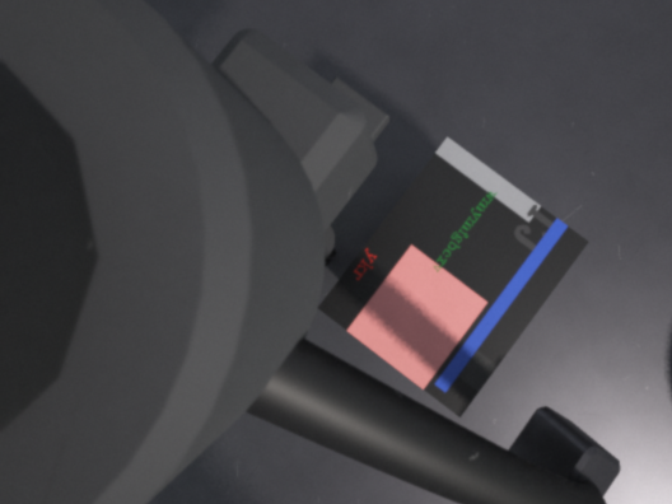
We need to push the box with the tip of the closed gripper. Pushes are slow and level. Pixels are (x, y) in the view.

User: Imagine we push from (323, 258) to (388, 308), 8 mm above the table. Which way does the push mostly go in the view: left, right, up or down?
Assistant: right

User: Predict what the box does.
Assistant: It slides, and turns counterclockwise by about 25° (seen from above).
